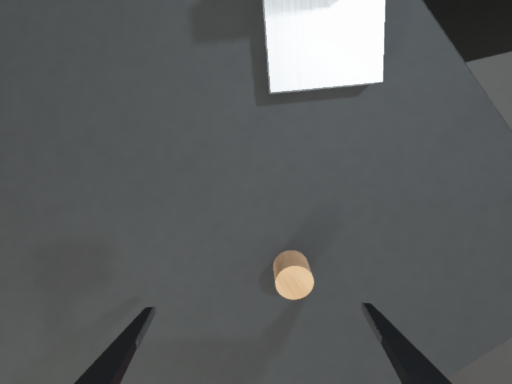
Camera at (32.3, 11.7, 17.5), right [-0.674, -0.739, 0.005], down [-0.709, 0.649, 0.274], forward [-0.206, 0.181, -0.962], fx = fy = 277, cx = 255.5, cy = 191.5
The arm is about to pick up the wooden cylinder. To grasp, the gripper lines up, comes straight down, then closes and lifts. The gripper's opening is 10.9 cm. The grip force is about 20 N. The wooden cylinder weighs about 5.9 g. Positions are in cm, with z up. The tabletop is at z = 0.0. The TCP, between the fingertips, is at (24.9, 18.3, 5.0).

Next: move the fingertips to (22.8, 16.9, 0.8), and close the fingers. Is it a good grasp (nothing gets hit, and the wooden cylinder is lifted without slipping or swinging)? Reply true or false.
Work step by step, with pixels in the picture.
Open fingertips: (212, 274) and (372, 271)
Their height above the table: 0.8 cm
Way in: clear.
The fingers overlap it by 1.2 cm from their tips.
Width at the pads: 2.4 cm
Once gripped, the pads press on it head-on.
Weight: about 5.9 g
Center of mass: (292, 274), 0.1 cm horizontally from the middle of where it's gripped
The pads can hold that.
Answer: true

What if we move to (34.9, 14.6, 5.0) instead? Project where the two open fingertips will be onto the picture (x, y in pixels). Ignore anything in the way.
(39, 115) and (291, 110)

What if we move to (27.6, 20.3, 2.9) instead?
(110, 275) and (292, 272)

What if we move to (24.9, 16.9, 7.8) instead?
(155, 335) and (411, 330)
